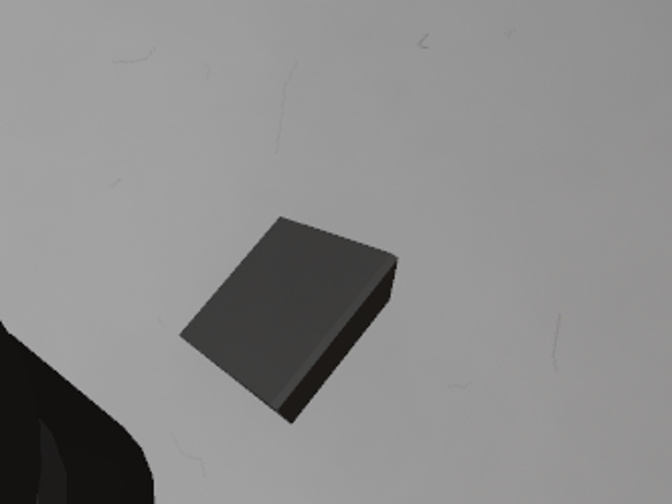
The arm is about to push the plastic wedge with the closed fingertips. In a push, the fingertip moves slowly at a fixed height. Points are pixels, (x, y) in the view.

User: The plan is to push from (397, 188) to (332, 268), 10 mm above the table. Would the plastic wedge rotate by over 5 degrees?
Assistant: No
